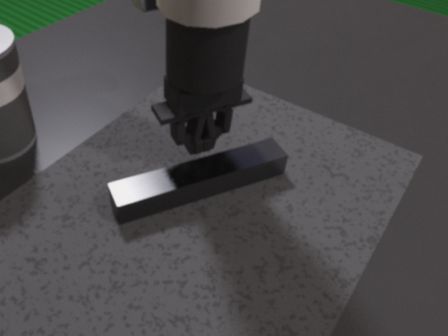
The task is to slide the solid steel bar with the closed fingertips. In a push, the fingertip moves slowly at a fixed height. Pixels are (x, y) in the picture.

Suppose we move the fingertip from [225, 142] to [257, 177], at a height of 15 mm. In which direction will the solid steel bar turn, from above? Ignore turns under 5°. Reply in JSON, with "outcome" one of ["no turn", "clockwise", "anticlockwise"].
{"outcome": "clockwise"}
